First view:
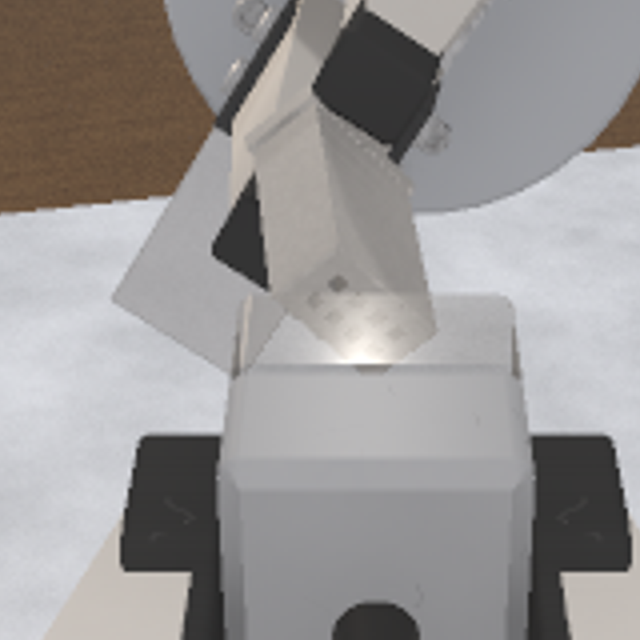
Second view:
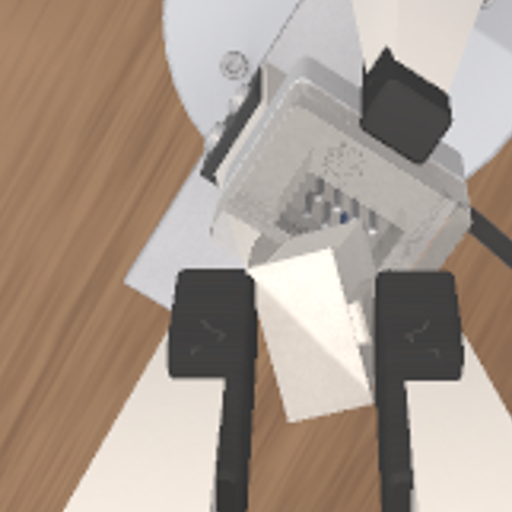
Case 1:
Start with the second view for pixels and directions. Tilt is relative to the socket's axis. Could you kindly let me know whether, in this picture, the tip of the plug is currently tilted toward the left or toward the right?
The tip is tilted toward the right.
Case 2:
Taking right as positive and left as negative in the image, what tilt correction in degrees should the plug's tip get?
-7°
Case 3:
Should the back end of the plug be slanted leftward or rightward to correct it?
It should be slanted rightward.
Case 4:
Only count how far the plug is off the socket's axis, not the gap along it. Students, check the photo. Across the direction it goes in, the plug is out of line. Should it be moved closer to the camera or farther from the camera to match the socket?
Farther
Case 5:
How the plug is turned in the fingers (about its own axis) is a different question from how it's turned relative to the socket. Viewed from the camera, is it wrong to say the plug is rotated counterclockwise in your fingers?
No
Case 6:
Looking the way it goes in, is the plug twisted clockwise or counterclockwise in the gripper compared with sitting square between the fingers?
It's twisted counterclockwise in the gripper.
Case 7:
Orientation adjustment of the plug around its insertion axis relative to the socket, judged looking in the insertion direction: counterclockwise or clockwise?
counterclockwise
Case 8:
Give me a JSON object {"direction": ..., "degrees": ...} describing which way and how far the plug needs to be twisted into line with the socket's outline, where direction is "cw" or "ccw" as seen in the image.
{"direction": "ccw", "degrees": 41}
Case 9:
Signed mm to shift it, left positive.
1 mm
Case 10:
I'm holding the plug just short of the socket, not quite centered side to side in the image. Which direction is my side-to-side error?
Rightward.
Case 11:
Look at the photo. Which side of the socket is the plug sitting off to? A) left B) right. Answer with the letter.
B
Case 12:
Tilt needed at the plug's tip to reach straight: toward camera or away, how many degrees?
Toward, 11°
